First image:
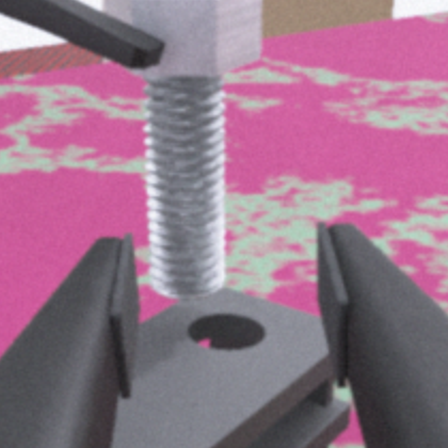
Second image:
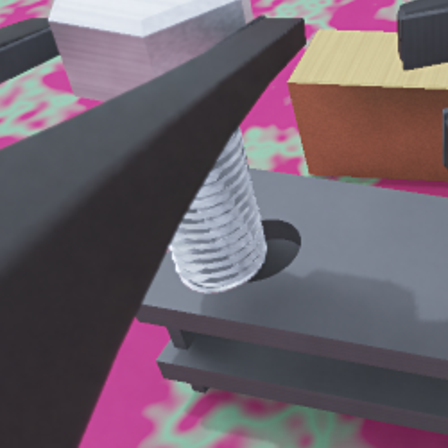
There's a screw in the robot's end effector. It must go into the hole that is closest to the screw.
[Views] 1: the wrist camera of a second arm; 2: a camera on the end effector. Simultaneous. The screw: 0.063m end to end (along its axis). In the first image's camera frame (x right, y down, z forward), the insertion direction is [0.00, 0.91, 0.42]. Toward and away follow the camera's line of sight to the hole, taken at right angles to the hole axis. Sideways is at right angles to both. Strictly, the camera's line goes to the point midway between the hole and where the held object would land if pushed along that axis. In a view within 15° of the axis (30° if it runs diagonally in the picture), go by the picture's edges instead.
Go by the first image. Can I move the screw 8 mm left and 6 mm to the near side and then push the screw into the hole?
No. That move goes the wrong way. Swing the screw's top 3 degrees to the far side, pivoting on its tip. Shift the screw 8 mm right and 6 mm to the near side. Then slide it straight in.
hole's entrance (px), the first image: [226, 331]
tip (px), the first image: [187, 283]
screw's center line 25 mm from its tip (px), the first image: [185, 172]
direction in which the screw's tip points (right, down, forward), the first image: [0.03, 0.88, 0.47]
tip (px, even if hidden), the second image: [223, 261]
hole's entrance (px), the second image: [259, 249]
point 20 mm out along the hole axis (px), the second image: [237, 177]
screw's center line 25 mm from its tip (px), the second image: [198, 163]
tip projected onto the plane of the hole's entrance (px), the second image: [233, 289]
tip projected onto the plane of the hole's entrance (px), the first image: [186, 317]
